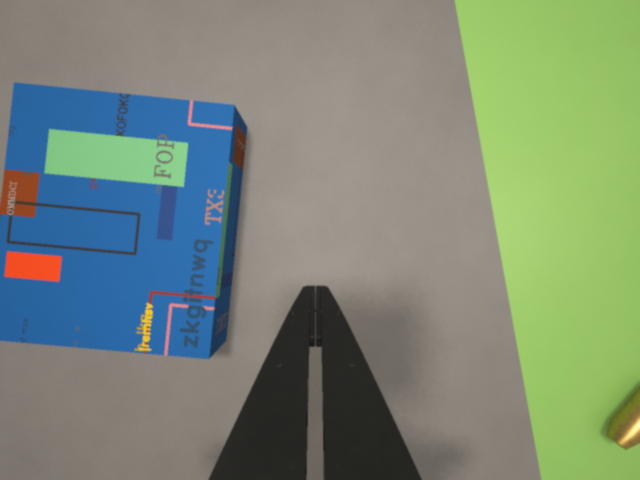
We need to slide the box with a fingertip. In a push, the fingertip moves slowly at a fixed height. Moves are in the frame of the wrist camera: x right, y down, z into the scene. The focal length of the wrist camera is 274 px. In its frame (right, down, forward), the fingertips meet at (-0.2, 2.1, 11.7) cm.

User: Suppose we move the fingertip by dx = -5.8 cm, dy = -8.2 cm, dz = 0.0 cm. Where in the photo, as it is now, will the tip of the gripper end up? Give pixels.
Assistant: (179, 98)

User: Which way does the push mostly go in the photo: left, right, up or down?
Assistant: up

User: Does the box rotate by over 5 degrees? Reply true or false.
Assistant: true

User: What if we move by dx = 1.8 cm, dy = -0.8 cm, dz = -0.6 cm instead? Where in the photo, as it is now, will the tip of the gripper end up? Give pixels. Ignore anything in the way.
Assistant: (360, 271)

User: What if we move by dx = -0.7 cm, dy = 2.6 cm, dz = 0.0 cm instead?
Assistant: (299, 351)

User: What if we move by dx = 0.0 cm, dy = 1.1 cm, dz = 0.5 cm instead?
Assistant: (315, 311)

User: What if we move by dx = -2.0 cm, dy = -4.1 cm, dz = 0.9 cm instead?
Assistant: (272, 198)
